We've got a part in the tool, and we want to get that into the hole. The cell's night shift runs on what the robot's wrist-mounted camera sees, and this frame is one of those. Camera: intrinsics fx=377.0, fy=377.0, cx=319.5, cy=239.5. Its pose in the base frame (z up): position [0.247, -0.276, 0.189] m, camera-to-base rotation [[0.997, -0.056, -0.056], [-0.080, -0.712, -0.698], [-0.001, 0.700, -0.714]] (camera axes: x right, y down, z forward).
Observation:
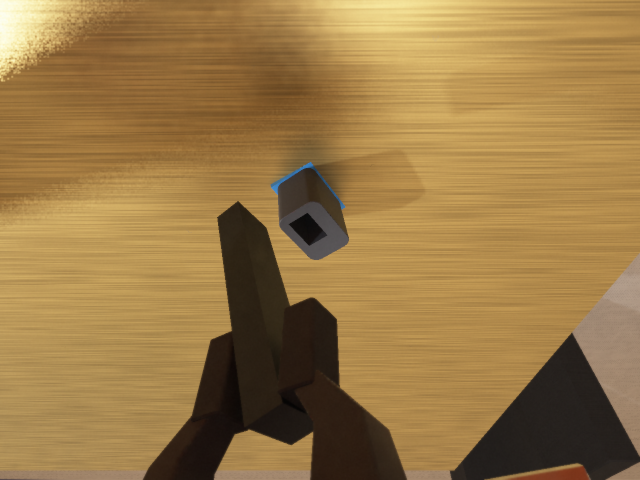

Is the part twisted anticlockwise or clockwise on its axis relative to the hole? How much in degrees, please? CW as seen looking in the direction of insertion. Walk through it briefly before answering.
Across its tip, its midline runs from (232,230) to (252,214)
Matched to the hole, that would run from (232,230) to (252,214)
So it's rolled about 0°
=> 0 degrees
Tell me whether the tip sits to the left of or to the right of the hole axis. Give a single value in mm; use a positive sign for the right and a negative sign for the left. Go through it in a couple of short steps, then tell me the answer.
Tip at (242,222), hole at (308,229)
Gap along the axis ≈ 34.2 mm
Pushed straight in, it lands at (245,179)
Its miss has a component of 59.9 px to the left
Scale that way ≈ 1.94 px/mm
Offset = 59.9 / 1.94 = 30.9 mm
=> -30.9
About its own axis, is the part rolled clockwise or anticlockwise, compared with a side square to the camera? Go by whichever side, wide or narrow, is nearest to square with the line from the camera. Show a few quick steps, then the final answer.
Across its tip, its midline runs from (232,230) to (252,214)
Square to the camera, that would run from (229,225) to (255,219)
So it's rolled about 31° anticlockwise
=> Anticlockwise
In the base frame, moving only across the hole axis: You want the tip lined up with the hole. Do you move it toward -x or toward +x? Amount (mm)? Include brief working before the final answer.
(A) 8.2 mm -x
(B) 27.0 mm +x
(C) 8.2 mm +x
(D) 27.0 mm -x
Move to the right ≈ 30.9 mm, along [0.99, -0.12, -0.11]
Move further from the camera ≈ 32.8 mm, along [-0.11, -0.99, 0.08]
x: 30.9 × 0.99 + 32.8 × -0.11 = 27.0 mm
=> B
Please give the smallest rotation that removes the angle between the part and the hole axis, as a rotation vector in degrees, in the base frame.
[2, -10, 0]
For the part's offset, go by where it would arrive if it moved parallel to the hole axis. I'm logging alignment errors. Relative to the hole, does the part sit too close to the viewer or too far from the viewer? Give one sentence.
It sits too close to the viewer.
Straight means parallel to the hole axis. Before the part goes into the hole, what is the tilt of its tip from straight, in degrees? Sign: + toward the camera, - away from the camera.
-3°
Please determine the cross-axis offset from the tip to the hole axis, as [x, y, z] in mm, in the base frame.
[26.8, -36.2, -0.8]
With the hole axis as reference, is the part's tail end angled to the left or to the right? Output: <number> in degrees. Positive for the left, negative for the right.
-10
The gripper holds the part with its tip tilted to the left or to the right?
The tip is tilted to the left.
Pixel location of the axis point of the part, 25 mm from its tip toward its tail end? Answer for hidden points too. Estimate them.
(250,260)
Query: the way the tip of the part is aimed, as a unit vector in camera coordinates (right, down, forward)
[-0.28, -0.59, 0.76]
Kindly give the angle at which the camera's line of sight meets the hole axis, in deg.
39
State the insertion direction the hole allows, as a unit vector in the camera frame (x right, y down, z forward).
[-0.11, -0.64, 0.76]
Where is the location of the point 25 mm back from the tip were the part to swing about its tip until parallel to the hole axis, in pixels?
(239,264)
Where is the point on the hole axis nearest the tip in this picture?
(314,274)
